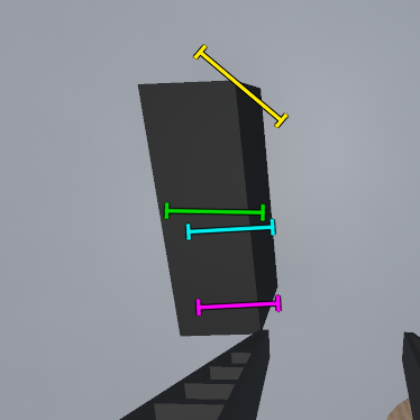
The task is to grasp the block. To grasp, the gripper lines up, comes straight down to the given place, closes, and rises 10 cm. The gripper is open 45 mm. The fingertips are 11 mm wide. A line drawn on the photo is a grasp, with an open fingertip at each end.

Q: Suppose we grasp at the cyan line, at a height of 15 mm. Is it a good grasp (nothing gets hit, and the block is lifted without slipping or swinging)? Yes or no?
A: Yes
